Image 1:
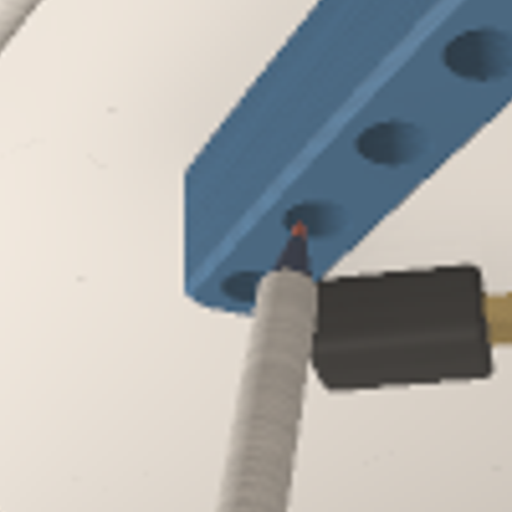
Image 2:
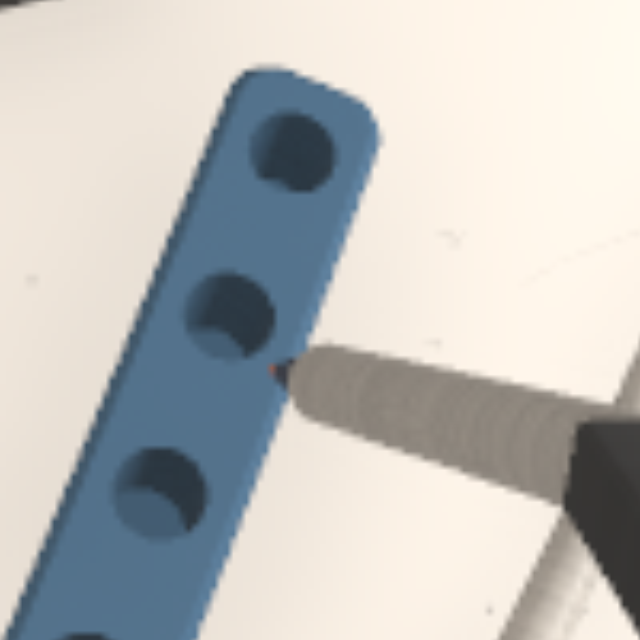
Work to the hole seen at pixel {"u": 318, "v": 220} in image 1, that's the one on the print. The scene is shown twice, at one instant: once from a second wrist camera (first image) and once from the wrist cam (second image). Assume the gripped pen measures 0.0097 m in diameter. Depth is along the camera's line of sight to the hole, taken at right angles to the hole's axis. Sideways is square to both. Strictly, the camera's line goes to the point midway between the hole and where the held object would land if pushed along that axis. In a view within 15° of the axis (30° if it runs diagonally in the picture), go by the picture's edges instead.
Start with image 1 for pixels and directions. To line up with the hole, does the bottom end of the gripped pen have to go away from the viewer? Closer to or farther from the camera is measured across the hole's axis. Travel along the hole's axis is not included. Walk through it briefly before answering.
Image 1: leading end at (300, 224), hole at (318, 220)
Image 2: leading end at (272, 369), hole at (229, 316)
Let g be the gap along the axis, d the offset away from image 1's camera, and s the offset to the right in image 1
s ≈ -3.2 mm
In image 1 it looks 0.5 mm out along the axis: 0.84 g + 0.54 d = 0.5
In image 2 it looks -3.9 mm out along the axis: 0.37 g + 0.8 d - 0.48 s = -3.9
Solving: g = 7.1 mm, d = -10.1 mm
Answer: Yes
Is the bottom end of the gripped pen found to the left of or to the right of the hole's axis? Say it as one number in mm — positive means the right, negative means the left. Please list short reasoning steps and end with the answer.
Leading end at (300, 224), hole at (318, 220)
Gap along the axis ≈ 7.1 mm
Pushed straight in, it lands at (299, 189)
Its miss has a component of 18.3 px to the left
Scale that way ≈ 5.74 px/mm
Offset = 18.3 / 5.74 = 3.2 mm
Answer: -3.2
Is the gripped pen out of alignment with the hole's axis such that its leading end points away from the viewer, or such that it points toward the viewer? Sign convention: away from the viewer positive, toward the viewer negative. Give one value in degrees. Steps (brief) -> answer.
If it were straight, the gripped pen would be seen about 58° from end-on
It's seen about 35° from end-on
Its back end leans 58 - 35 = 23° toward the viewer, so its leading end points away from the viewer
Answer: 23
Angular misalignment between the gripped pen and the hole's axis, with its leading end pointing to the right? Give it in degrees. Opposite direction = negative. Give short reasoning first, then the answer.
Leading end at (300, 224)
50 mm back along its center line: (266, 418)
If it were straight, that would be at (306, 494)
The difference has a component of 35.8 px to the left
At about 6.67 px/mm, that's 35.8 / 6.67 = 5.4 mm
Its back end leans asin(5.4 / 50) = 6° that way, so its leading end points to the right
Answer: 6
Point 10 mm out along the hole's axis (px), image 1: (320, 267)
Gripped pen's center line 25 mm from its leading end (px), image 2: (340, 387)
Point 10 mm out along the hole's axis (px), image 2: (240, 290)
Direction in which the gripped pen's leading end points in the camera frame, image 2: [-0.17, -0.13, 0.98]
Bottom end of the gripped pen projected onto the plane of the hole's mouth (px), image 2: (262, 385)
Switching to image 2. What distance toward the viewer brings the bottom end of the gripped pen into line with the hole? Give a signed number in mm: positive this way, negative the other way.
-6.6
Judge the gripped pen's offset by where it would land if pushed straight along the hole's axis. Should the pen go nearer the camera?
No
